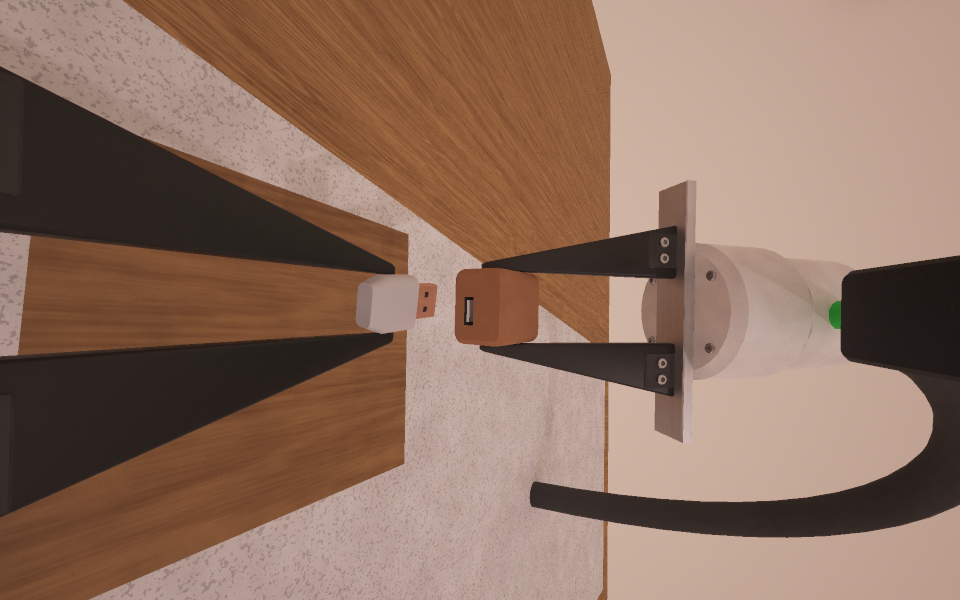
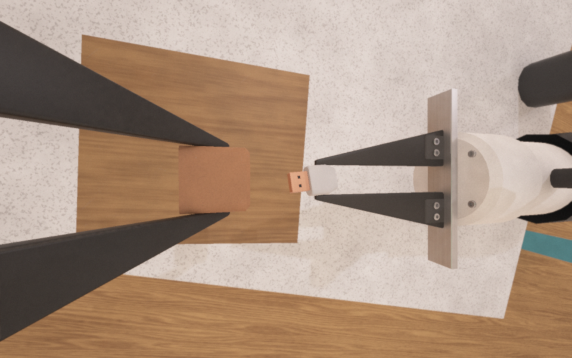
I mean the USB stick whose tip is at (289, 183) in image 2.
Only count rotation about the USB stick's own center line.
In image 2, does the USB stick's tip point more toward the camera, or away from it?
toward
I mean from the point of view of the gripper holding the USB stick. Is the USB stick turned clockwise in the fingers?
yes
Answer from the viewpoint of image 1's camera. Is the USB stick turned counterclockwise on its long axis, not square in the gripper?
no
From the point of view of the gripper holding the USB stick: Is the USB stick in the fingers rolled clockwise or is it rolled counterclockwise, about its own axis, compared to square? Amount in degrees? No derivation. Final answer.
clockwise, 11°
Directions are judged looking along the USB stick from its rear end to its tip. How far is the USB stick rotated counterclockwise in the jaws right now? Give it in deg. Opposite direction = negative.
-11
